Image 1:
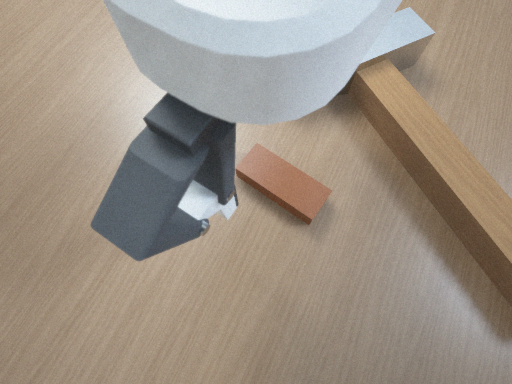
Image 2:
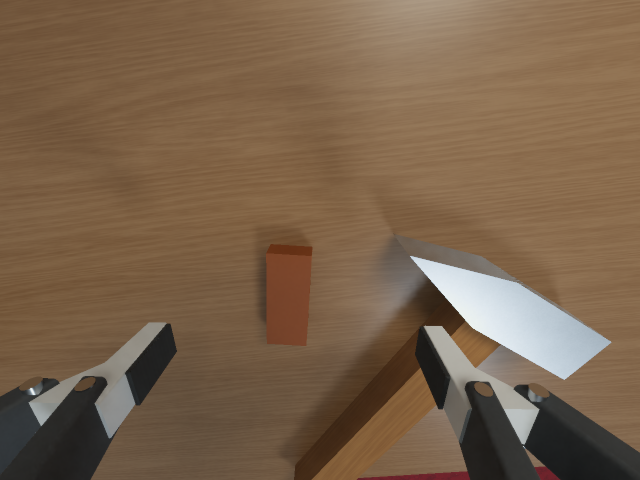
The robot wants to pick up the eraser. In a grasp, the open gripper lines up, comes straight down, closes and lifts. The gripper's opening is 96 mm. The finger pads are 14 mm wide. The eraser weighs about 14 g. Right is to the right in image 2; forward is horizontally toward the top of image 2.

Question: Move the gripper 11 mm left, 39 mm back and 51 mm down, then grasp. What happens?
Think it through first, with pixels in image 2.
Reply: Open fingertips: (211, 331) and (364, 332)
Their height above the table: 2 mm
Way in: clear.
The fingers overlap it by 10 mm from their tips.
Width at the pads: 23 mm
Once gripped, the pads press on it head-on.
Weight: about 14 g
Center of mass: (289, 296), 27 mm horizontally from the middle of where it's gripped
The pads can hold that.
Answer: It's held firmly, and lifts cleanly.
